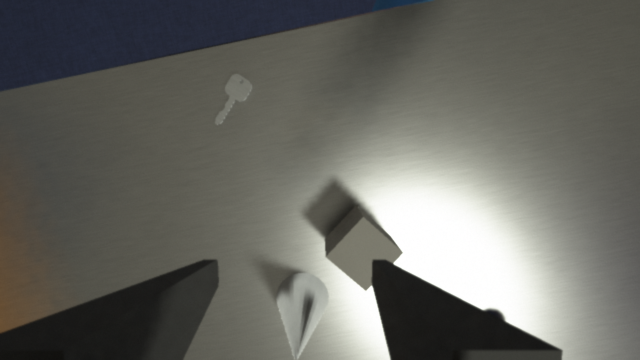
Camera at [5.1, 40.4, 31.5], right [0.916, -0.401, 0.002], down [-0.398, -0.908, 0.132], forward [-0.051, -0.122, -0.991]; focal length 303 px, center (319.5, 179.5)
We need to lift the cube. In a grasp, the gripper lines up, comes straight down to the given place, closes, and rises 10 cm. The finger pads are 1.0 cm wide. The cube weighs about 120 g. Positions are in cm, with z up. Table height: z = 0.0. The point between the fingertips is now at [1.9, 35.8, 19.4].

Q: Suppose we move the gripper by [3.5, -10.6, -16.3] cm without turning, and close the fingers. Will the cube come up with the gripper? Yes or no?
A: No

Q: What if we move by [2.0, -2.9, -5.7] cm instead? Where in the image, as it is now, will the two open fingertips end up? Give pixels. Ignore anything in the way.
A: [299, 260] and [404, 260]

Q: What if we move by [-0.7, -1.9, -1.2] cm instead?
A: [231, 302] and [368, 302]
